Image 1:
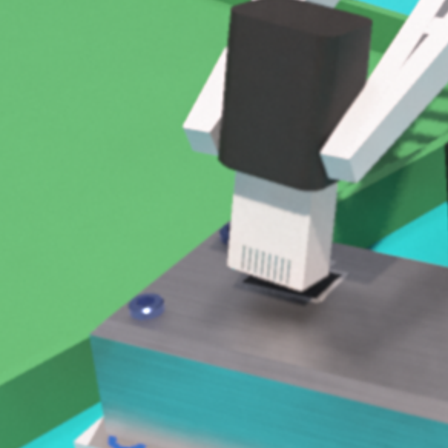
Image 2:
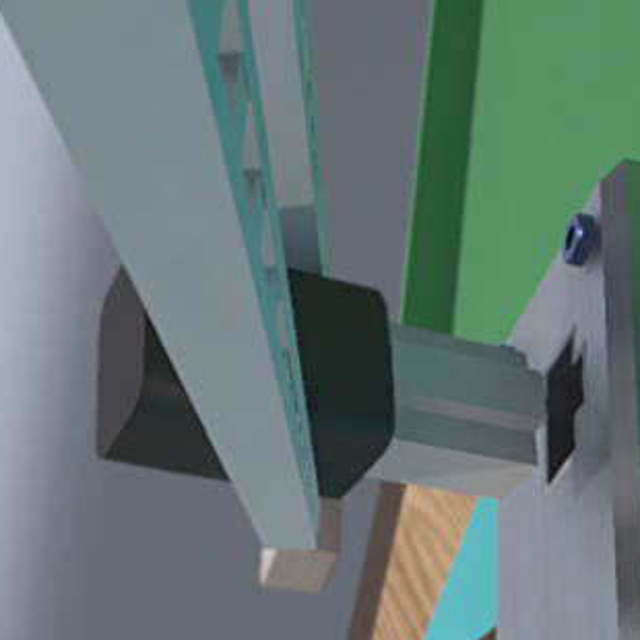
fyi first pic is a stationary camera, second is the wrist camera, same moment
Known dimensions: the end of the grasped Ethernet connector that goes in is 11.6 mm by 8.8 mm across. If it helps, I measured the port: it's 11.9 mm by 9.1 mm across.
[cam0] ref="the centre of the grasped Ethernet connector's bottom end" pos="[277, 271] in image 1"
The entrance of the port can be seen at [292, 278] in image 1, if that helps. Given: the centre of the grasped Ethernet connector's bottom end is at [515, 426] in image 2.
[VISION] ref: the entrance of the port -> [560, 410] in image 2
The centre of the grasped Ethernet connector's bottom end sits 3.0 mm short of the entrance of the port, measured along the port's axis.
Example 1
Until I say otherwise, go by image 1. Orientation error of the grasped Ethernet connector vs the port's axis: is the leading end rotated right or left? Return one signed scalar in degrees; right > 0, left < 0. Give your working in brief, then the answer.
Leading end at [277, 271]
30 mm back along its center line: [298, 58]
If it were straight, that would be at [254, 66]
The difference has a component of 44.1 px right
At about 7.97 px/mm, that's 44.1 / 7.97 = 5.5 mm
Its tail end leans asin(5.5 / 30) = 11° that way, so its leading end points left
=> -11
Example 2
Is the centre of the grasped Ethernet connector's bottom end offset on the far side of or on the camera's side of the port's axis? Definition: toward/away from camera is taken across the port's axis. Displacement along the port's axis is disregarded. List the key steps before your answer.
Image 1: leading end at [277, 271], port at [292, 278]
Image 2: leading end at [515, 426], port at [560, 410]
Let g be the gap along the axis, d the offset away from image 1's camera, and s the offset to the right in image 1
s ≈ -1.8 mm
In image 1 it looks 1.1 mm out along the axis: 0.86 g + 0.51 d = 1.1
In image 2 it looks 2.1 mm across the axis (down is positive): -0.94 d + 0.34 s = 2.1
Solving: g = 3.0 mm, d = -2.9 mm
=> Camera's side
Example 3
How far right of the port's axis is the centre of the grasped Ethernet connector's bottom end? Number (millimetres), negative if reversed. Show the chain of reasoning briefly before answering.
Leading end at [277, 271], port at [292, 278]
Gap along the axis ≈ 3.0 mm
Pushed straight in, it lands at [280, 291]
Its miss has a component of 13.3 px left
Scale that way ≈ 7.49 px/mm
Offset = 13.3 / 7.49 = 1.8 mm
=> -1.8
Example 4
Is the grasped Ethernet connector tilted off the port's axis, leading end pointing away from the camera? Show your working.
If it were straight, the grasped Ethernet connector would be seen about 60° from end-on
It's seen about 66° from end-on
Its tail end leans 66 - 60 = 6° away from the camera, so its leading end points towards the camera
=> No
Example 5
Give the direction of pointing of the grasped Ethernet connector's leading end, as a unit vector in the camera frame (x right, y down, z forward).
[-0.15, 0.93, 0.33]
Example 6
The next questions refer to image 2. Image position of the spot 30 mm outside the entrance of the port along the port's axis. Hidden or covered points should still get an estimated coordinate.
[220, 348]
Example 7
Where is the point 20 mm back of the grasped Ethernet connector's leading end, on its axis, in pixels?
[307, 384]
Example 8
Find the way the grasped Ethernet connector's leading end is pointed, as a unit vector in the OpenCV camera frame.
[0.87, 0.15, 0.47]
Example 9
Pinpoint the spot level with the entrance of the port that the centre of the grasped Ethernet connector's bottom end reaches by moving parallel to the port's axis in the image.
[547, 432]
